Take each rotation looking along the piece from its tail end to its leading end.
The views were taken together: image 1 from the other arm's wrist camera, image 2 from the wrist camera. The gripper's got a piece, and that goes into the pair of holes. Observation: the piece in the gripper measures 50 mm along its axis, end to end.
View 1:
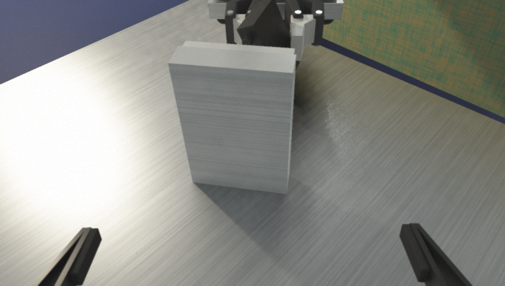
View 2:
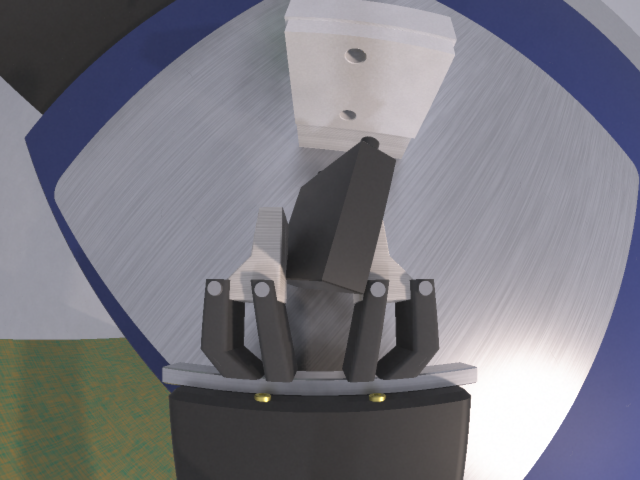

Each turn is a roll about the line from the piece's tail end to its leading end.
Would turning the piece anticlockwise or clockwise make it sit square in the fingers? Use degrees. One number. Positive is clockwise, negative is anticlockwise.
-24

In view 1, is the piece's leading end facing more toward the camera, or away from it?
toward

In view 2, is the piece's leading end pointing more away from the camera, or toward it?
away
